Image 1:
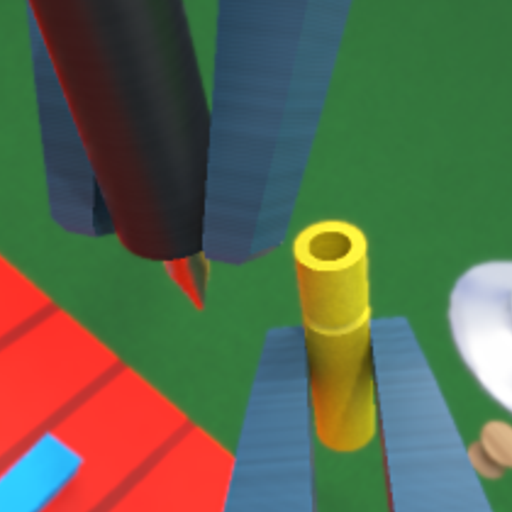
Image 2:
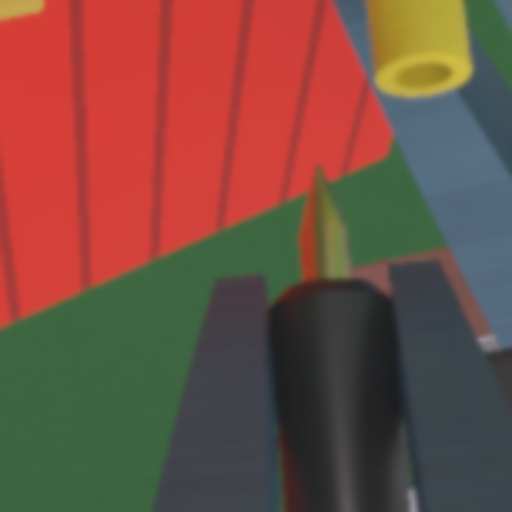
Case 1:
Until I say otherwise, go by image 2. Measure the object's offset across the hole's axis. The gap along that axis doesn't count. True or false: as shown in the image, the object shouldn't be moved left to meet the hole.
True

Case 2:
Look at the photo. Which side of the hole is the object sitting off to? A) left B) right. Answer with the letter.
A

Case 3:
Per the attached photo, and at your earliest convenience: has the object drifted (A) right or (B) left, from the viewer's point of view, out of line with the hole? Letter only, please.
B

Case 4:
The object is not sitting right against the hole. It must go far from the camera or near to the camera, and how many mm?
Near to the camera, by 17 mm.

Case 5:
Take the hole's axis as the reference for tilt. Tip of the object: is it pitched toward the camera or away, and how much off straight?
Toward, 4°

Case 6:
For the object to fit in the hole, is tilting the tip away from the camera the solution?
Yes

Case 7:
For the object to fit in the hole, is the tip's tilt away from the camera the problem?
No
